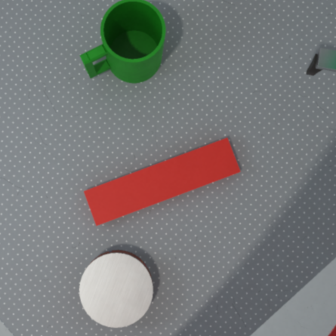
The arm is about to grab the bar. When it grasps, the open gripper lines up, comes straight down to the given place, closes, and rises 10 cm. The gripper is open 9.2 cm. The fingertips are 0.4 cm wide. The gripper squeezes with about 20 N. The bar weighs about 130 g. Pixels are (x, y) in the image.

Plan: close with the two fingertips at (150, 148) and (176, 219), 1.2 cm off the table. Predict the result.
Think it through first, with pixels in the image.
Way in: clear.
The fingers overlap it by 0.5 cm from their tips.
Width at the pads: 4.4 cm
Once gripped, the pads press on it head-on.
Weight: about 130 g
Center of mass: (161, 181), 0.1 cm horizontally from the middle of where it's gripped
The pads can hold that.
Answer: It's held firmly, and lifts cleanly.
